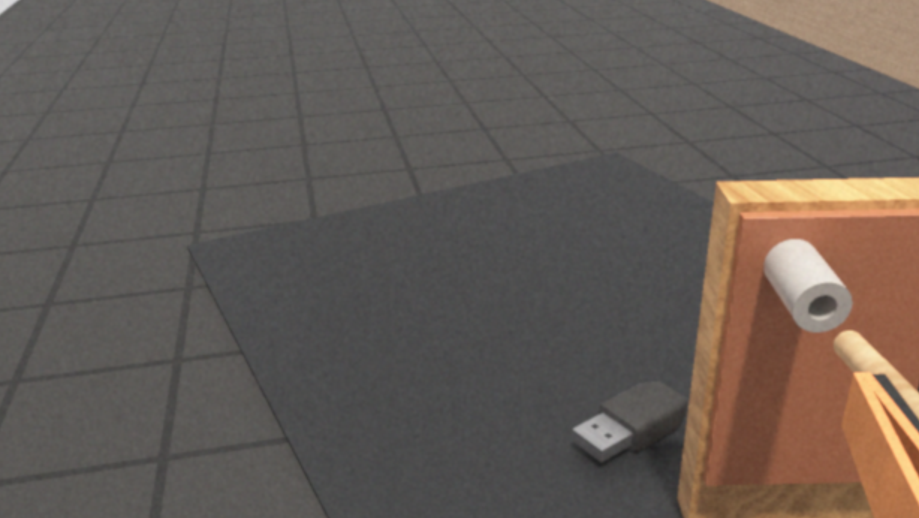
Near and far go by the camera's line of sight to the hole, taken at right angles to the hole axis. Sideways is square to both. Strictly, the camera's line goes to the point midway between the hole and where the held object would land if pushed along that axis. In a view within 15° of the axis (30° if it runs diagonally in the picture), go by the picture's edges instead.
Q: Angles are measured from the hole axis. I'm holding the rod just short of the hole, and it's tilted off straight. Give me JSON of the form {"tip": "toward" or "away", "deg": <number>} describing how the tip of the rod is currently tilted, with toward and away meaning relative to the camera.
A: {"tip": "away", "deg": 9}
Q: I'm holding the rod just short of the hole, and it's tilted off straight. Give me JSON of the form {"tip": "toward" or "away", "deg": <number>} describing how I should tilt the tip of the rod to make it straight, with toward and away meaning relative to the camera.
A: {"tip": "toward", "deg": 9}
